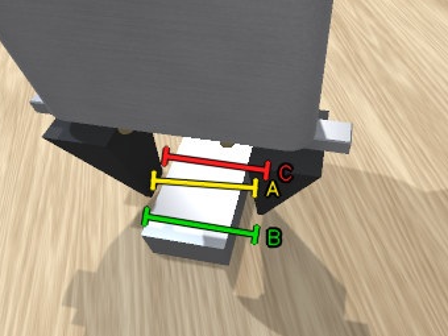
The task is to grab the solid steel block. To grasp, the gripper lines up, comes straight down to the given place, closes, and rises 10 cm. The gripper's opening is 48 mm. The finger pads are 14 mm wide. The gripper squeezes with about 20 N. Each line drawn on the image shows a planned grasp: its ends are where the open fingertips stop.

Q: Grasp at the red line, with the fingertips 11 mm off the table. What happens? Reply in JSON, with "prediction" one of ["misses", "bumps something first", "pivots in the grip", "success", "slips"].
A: {"prediction": "success"}
